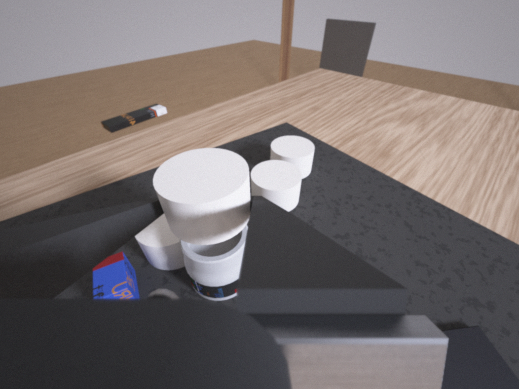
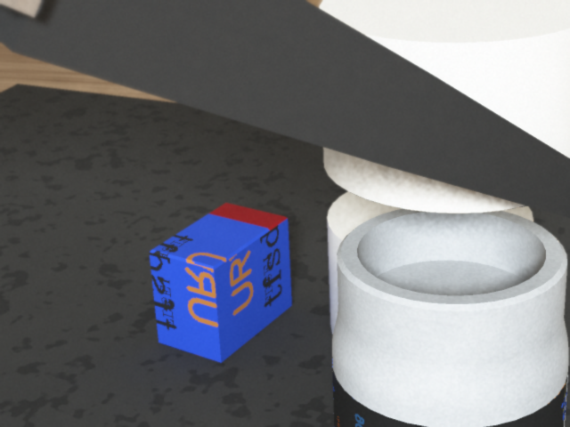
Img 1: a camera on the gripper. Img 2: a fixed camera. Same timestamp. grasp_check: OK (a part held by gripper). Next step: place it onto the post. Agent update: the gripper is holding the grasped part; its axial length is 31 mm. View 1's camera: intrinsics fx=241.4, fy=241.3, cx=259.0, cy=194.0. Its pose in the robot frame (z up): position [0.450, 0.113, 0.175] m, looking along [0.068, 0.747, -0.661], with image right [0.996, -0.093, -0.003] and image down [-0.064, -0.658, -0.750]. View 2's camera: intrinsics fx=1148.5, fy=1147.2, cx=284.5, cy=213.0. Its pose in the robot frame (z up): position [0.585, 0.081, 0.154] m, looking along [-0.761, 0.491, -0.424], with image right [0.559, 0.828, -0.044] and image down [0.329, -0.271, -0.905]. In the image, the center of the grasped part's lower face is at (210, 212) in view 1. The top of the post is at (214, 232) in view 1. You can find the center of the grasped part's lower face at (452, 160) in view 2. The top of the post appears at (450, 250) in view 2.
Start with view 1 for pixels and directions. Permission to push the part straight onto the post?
Yes. It's lined up and straight, so push it straight on.
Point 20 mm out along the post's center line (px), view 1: (210, 212)
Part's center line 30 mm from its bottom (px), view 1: (202, 173)
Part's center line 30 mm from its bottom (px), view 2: (456, 9)
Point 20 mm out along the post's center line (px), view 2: (452, 158)
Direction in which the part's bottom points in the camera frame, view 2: [0.04, 0.91, 0.42]
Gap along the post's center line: 20 mm
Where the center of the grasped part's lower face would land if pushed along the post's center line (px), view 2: (451, 249)
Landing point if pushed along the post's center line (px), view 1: (214, 232)
